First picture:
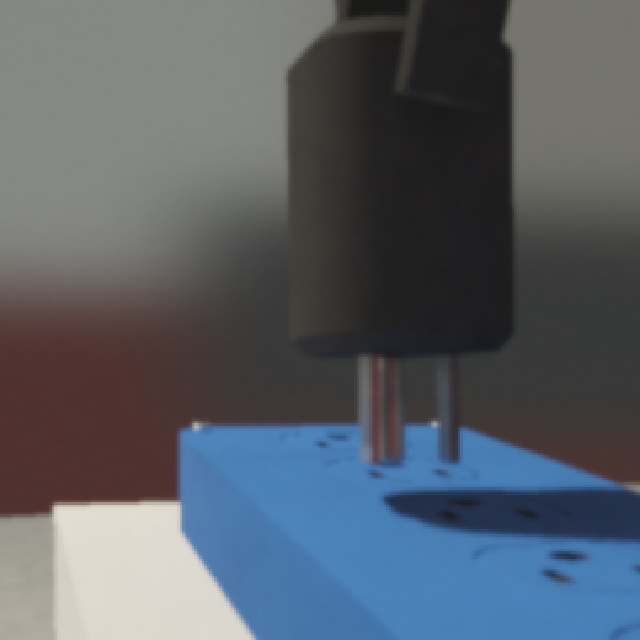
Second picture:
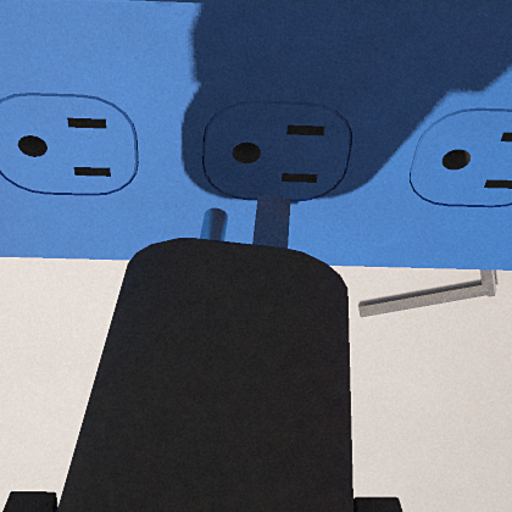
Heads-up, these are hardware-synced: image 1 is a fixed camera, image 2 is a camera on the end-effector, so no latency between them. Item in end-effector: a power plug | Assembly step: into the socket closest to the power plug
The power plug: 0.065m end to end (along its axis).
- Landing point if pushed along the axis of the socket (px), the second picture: (245, 192)
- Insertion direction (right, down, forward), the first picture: [-0.03, 0.99, 0.15]
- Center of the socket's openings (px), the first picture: (476, 508)
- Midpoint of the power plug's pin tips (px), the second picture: (245, 217)
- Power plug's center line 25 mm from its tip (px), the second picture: (231, 329)
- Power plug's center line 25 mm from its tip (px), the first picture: (398, 304)

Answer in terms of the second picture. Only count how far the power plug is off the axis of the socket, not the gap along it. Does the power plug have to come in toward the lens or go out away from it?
in
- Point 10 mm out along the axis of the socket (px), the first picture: (479, 445)
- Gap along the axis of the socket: 6.6 mm
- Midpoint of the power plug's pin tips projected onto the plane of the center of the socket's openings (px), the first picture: (399, 504)

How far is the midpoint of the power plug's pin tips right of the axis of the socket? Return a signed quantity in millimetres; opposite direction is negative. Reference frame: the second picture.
-6.4

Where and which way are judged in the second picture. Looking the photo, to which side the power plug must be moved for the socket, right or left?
Right
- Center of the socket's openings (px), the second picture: (276, 154)
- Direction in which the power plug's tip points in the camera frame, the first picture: [0.01, 1.00, 0.05]

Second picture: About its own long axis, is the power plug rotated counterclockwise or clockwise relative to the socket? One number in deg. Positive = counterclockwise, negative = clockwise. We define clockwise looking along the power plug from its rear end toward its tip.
0

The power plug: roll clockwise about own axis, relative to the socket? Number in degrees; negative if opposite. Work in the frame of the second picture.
0
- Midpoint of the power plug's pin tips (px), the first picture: (400, 462)

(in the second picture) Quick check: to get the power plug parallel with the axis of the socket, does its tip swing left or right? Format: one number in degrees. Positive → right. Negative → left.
-6

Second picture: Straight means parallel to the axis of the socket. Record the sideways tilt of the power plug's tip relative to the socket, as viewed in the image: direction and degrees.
Right, 6°
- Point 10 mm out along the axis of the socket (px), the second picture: (278, 191)

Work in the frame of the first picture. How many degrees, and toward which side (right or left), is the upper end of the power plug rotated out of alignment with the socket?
2° to the left
